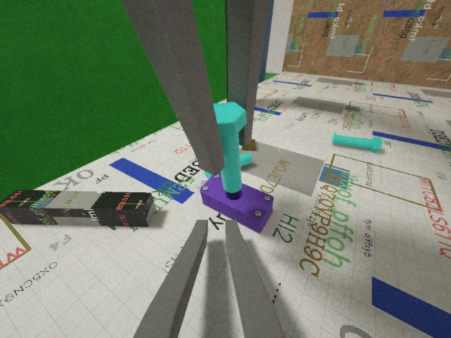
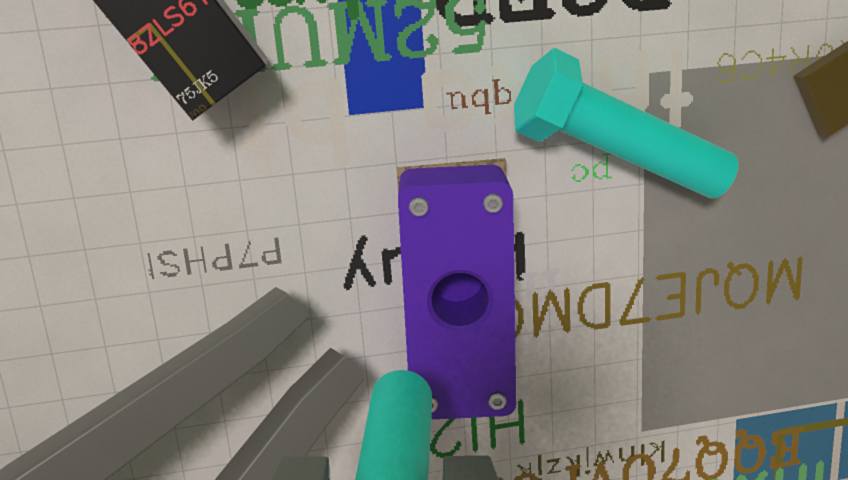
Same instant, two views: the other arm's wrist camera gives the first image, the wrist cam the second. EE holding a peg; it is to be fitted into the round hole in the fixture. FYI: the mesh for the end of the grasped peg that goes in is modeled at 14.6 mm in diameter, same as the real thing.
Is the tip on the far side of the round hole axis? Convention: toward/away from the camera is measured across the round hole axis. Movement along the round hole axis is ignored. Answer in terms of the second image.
yes
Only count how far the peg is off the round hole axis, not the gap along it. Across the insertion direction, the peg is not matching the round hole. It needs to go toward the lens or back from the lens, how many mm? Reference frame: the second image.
Toward the lens, 10.4 mm.
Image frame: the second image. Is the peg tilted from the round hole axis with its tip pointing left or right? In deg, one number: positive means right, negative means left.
2
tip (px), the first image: (232, 185)
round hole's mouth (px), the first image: (234, 192)
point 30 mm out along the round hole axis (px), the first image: (232, 171)
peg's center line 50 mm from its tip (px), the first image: (226, 133)
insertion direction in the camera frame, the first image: [0.08, 0.71, 0.70]
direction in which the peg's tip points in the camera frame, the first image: [0.10, 0.69, 0.72]
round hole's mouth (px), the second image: (460, 301)
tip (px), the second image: (401, 397)
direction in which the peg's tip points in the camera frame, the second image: [0.03, -0.30, 0.95]
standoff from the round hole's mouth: 33.7 mm
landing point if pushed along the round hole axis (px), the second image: (403, 338)
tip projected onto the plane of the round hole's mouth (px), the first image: (234, 209)
